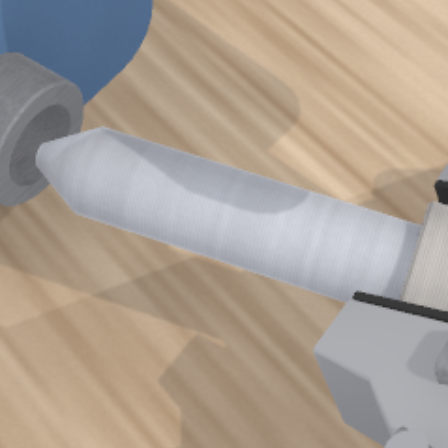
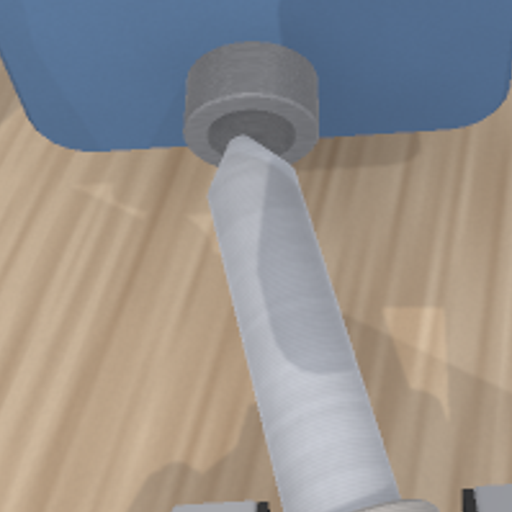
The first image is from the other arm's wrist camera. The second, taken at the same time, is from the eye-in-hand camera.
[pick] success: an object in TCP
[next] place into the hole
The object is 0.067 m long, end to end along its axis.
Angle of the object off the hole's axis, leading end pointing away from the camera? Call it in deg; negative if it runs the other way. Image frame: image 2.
2
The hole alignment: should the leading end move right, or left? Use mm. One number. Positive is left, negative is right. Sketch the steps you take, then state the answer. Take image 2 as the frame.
Leading end at [239, 142], hole at [251, 136]
Gap along the axis ≈ 1.4 mm
Pushed straight in, it lands at [240, 134]
Its miss has a component of 11.7 px left
Scale that way ≈ 6.86 px/mm
Offset = 11.7 / 6.86 = 1.7 mm
=> -1.7
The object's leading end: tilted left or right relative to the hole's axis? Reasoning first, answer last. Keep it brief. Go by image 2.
Leading end at [239, 142]
30 mm back along its center line: [295, 338]
If it were straight, that would be at [234, 350]
The difference has a component of 60.6 px right
At about 8.13 px/mm, that's 60.6 / 8.13 = 7.5 mm
Its tail end leans asin(7.5 / 30) = 14° that way, so its leading end points left
=> Left
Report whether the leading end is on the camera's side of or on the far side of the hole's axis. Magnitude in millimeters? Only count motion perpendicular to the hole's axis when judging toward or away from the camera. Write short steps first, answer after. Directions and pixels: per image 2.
Image 2: leading end at [239, 142], hole at [251, 136]
Image 1: leading end at [40, 154], hole at [40, 145]
Let g be the gap along the axis, d the offset away from image 2's camera, and s the offset to the right in image 2
s ≈ -1.7 mm
In image 2 it looks 0.9 mm out along the axis: 0.83 g + 0.56 d = 0.9
In image 1 it looks 1.1 mm across the axis (down is positive): 0.6 d - 0.8 s = 1.1
Solving: g = 1.4 mm, d = -0.4 mm
=> 0.4 mm to the camera's side
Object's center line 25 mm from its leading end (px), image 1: [208, 208]
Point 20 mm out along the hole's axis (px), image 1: [154, 213]
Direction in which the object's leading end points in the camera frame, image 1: [-0.94, -0.29, 0.19]
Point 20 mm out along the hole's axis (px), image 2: [249, 264]
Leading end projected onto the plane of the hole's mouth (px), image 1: [32, 149]
